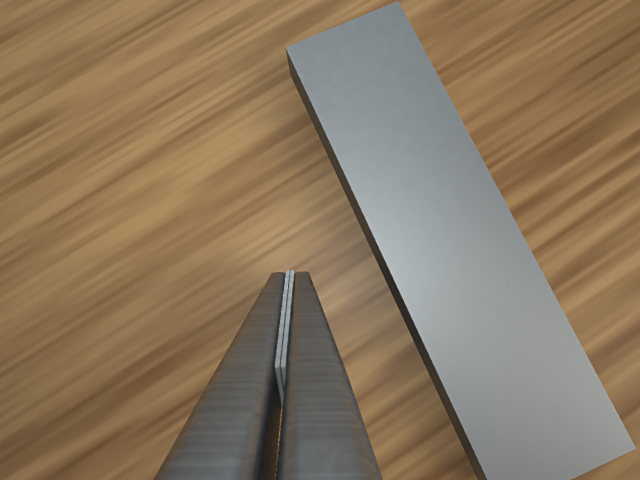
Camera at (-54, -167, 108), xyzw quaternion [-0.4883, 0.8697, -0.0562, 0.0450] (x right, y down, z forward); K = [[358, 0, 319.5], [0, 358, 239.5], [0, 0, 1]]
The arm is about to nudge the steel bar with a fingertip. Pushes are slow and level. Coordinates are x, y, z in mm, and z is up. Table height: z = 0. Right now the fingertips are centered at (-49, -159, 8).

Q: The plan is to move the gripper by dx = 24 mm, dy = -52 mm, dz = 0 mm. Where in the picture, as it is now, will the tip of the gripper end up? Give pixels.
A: (403, 128)

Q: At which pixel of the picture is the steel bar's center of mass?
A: (437, 233)

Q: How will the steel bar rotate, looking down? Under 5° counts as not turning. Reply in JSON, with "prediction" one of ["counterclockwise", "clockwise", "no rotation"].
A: {"prediction": "clockwise"}
